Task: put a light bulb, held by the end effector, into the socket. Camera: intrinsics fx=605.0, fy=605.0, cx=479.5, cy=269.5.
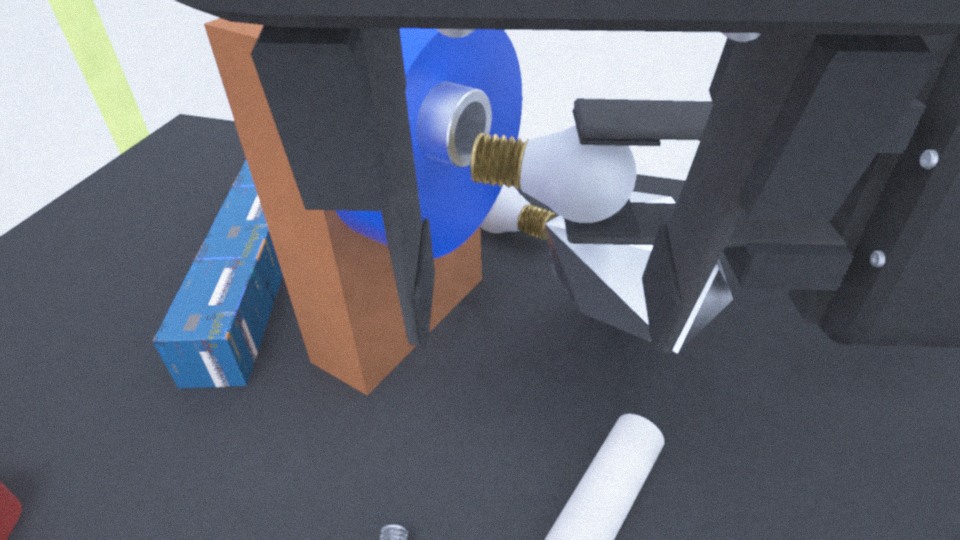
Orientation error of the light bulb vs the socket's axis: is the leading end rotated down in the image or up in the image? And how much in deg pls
9° down
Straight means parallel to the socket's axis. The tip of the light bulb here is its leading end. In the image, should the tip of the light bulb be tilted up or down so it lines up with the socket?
up
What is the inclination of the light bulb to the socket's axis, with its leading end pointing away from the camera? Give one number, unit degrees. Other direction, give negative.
-15
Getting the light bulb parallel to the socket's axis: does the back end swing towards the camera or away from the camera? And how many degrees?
15° towards
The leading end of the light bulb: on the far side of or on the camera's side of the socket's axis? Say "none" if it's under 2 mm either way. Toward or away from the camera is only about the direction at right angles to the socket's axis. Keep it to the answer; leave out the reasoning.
none
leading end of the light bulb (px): (477, 157)
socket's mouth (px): (470, 129)
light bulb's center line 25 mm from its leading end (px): (551, 168)
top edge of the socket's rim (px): (478, 101)
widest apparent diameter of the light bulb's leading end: 47 px
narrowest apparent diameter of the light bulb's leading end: 12 px
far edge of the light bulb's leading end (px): (482, 159)
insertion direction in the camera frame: [-0.83, -0.35, 0.44]
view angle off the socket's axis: 59°
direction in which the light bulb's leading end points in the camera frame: [-0.96, -0.18, 0.23]
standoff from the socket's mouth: 5 mm
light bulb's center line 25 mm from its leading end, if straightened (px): (543, 178)
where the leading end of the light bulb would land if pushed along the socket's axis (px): (465, 153)
